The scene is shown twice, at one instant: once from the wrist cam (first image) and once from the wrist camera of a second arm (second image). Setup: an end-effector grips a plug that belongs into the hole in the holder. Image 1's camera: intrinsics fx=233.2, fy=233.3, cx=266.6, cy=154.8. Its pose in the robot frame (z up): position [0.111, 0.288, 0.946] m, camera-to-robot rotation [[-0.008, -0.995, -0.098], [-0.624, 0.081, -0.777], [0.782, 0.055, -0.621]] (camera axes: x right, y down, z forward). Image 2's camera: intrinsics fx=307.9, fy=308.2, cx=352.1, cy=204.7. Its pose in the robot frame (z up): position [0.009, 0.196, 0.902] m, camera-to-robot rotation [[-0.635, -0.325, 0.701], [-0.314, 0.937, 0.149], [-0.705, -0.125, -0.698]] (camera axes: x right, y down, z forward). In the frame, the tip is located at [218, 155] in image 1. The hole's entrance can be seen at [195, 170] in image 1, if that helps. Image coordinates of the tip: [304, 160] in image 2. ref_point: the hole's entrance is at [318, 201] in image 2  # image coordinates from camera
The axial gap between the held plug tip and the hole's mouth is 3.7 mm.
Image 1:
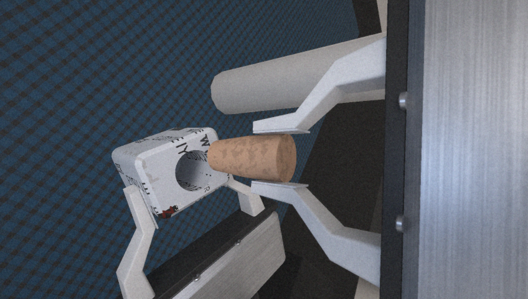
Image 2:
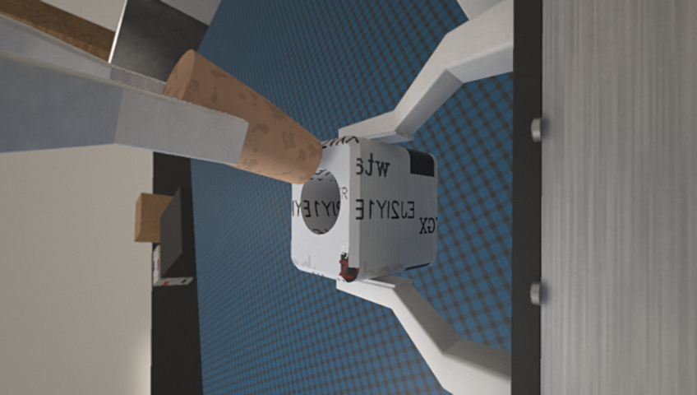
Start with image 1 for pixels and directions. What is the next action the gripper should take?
Swing the plug's back end 6° toward the bottom of the picture and 15° nearer to the camera, pivoting on its tip. Move the plug 10.6 mm toward the bottom of the picture and 9.6 mm nearer to the camera. Then slide it straight in.
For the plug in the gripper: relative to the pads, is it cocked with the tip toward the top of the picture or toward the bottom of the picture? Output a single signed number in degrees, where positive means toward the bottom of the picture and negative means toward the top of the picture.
0
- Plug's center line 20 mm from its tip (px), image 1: [247, 156]
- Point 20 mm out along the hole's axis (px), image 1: [215, 175]
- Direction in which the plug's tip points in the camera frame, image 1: [-0.87, -0.03, 0.49]
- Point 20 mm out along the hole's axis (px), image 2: [265, 199]
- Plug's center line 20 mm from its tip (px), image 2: [253, 134]
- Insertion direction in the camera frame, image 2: [0.73, 0.02, 0.69]
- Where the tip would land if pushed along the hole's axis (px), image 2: [313, 161]
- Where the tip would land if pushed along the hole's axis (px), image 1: [214, 155]
